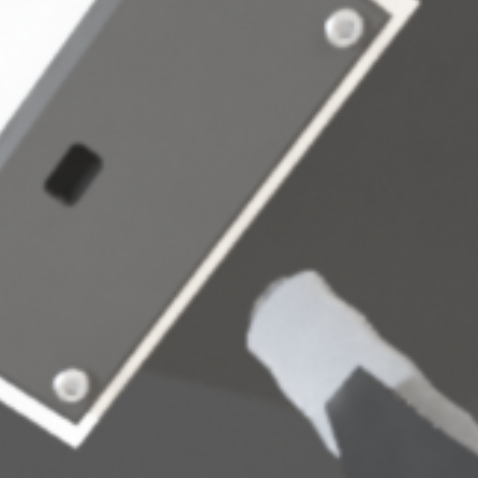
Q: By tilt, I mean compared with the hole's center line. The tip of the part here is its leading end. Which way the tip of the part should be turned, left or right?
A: It should be turned to the right.

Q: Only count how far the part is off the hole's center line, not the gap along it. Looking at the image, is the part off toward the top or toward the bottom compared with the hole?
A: It's off toward the bottom of the image.

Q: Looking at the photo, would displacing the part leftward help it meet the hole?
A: Yes
